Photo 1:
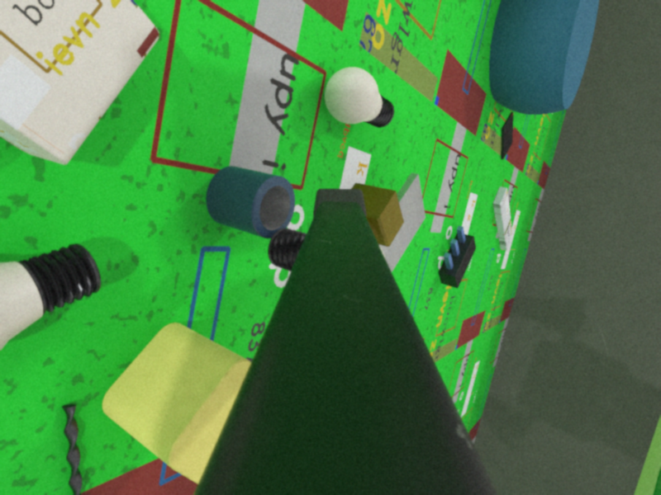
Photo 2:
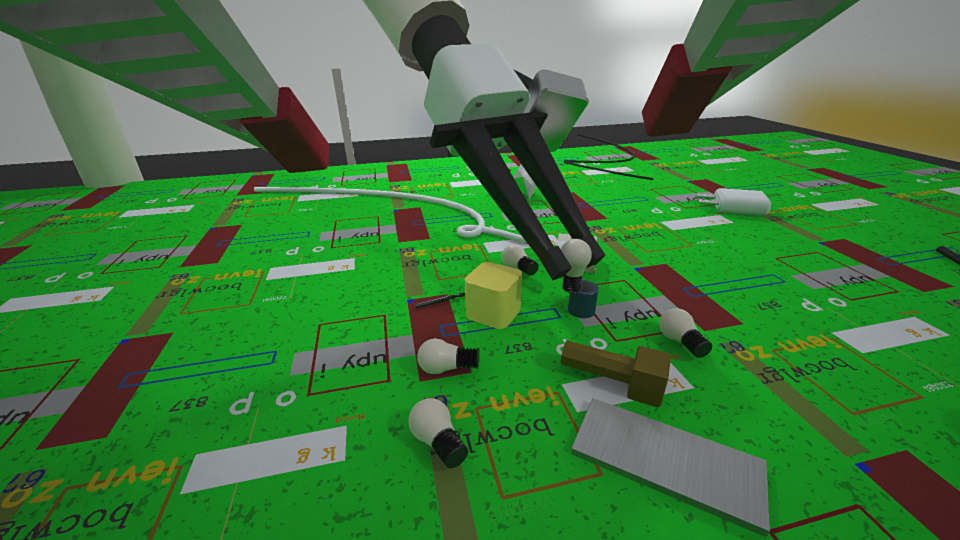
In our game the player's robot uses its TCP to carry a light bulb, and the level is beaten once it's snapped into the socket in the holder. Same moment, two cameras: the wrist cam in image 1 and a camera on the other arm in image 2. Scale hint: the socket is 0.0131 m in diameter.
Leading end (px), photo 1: x=280, y=247
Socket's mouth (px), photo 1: x=275, y=208
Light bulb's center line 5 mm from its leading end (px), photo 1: x=293, y=250
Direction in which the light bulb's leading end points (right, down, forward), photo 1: [-0.80, -0.22, 0.56]
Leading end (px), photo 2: x=571, y=288
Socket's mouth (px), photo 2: x=584, y=286
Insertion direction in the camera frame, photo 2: [0.02, 0.87, 0.50]
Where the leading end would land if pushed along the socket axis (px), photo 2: x=571, y=291
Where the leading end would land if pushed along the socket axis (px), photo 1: x=275, y=245

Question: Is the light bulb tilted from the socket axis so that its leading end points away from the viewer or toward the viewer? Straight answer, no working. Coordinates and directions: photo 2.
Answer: Toward

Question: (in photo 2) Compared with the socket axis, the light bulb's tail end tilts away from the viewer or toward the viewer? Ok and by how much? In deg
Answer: 2 degrees away

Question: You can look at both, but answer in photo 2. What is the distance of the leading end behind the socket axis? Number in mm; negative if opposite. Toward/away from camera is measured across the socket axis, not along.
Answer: -8.0
